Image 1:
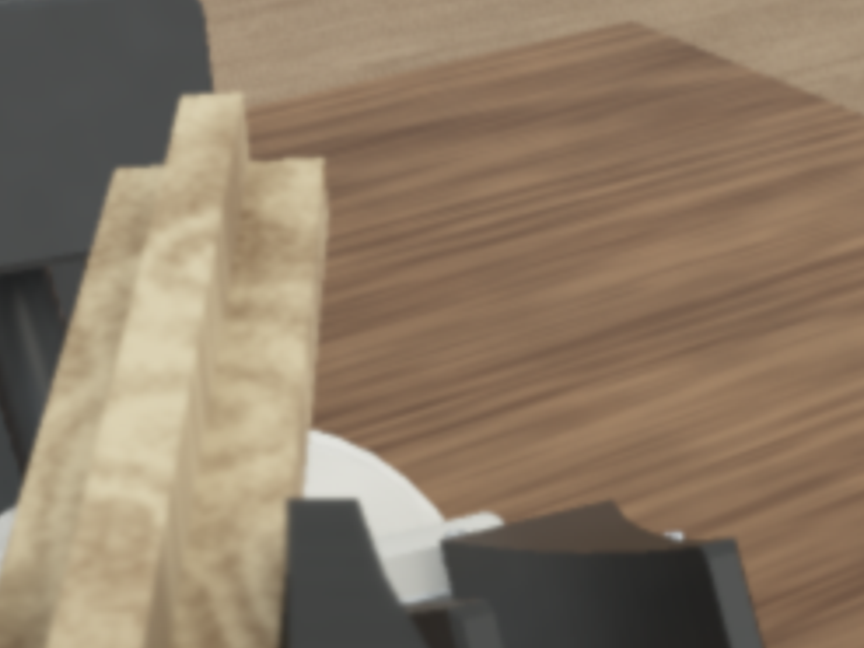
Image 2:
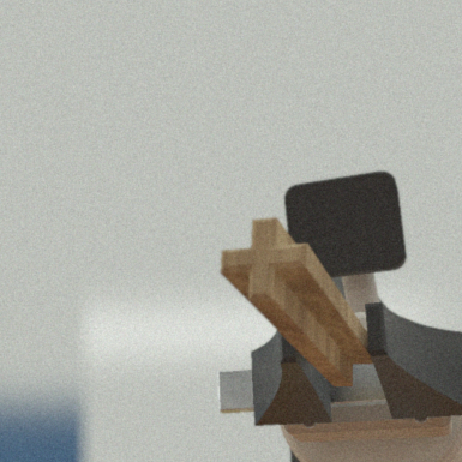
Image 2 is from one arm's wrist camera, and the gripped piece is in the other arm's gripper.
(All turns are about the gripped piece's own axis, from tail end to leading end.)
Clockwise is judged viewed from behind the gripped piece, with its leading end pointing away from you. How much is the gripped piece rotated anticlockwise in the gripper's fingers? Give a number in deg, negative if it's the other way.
5
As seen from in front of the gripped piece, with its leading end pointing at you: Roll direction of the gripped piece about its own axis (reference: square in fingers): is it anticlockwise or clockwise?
Clockwise
